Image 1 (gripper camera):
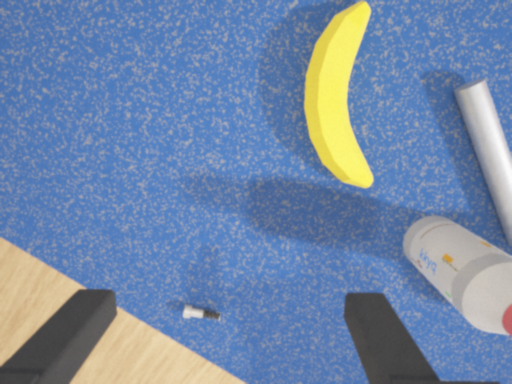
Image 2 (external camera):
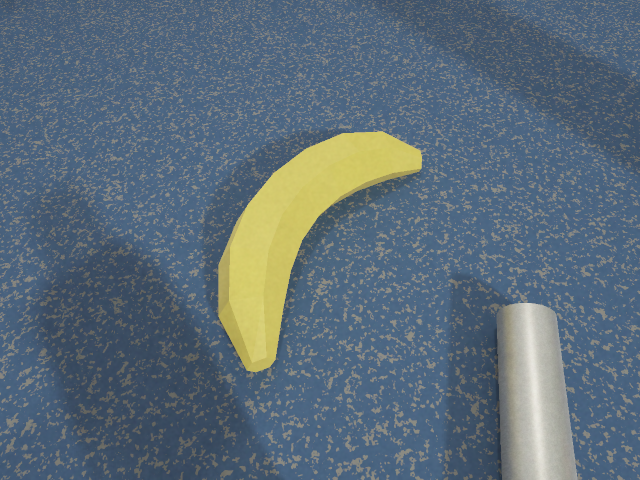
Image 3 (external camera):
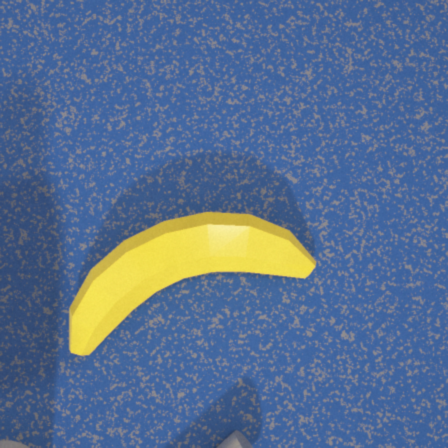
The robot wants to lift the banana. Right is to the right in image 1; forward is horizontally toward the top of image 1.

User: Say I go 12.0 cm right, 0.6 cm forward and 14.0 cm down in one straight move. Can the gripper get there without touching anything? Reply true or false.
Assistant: true
